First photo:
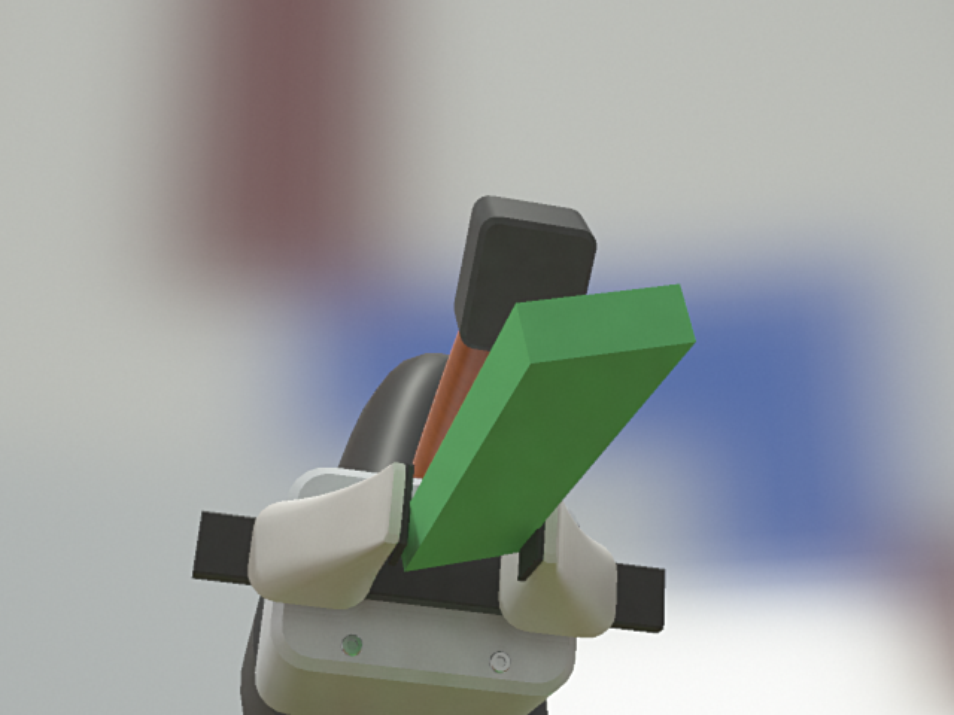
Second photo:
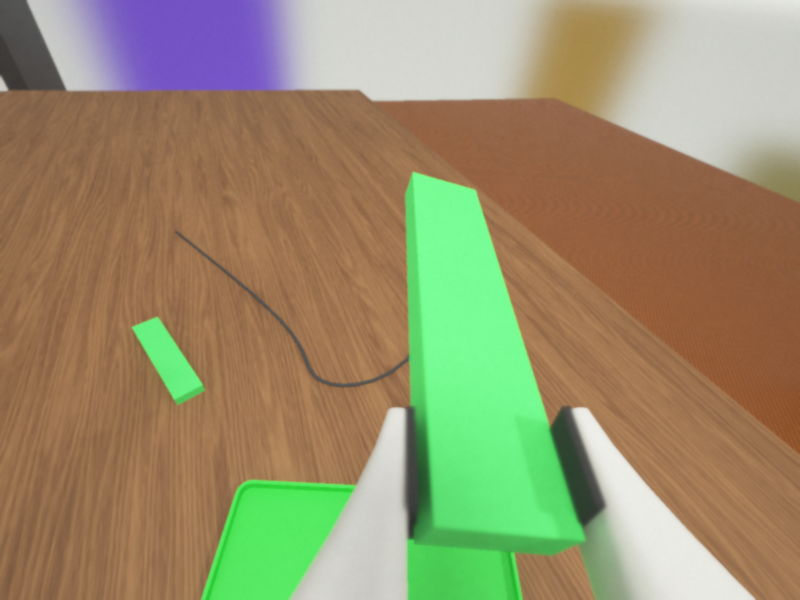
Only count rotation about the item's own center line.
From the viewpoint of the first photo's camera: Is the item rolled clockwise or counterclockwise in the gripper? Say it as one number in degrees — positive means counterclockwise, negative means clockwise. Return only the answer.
17
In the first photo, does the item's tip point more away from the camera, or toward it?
toward
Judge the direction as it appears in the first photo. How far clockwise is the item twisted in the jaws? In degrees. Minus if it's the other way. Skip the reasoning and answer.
-17
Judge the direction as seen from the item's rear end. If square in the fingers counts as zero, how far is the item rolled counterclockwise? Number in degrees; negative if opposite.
-17
